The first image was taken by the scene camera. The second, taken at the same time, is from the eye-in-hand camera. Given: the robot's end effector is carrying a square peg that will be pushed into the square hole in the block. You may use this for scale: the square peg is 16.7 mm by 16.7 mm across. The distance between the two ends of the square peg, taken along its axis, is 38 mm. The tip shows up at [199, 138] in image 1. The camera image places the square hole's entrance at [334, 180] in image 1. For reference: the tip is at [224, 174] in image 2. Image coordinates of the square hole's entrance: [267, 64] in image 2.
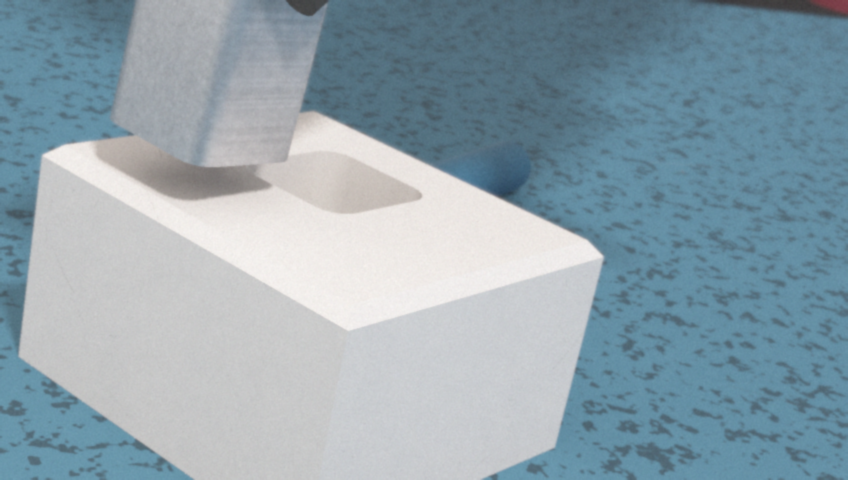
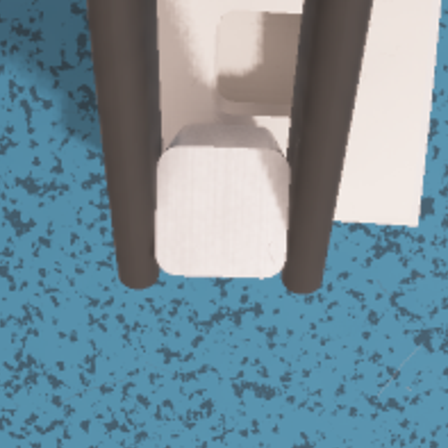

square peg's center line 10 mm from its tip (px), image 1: [218, 57]
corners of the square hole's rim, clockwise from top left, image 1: [234, 164], [333, 148], [433, 197], [336, 217]
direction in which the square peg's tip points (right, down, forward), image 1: [-0.27, 0.91, 0.31]
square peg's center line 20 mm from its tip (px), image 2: [223, 191]
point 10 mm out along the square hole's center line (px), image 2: [267, 70]
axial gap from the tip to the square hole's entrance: 5.6 mm
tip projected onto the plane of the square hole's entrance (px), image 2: [225, 167]
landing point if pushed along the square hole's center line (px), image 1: [192, 182]
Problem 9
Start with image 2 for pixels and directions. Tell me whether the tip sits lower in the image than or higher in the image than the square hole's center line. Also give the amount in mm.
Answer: lower, 17.9 mm
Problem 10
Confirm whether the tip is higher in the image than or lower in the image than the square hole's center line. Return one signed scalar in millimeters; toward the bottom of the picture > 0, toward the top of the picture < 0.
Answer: 17.9
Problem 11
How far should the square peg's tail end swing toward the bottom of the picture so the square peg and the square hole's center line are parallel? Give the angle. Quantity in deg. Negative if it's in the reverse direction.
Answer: 5
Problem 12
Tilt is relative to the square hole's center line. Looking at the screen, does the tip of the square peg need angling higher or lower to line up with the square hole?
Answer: Higher
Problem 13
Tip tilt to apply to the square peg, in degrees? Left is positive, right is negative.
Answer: -2°
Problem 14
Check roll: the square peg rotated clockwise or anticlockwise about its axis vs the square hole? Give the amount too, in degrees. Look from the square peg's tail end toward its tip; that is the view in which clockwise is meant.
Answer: anticlockwise, 1°
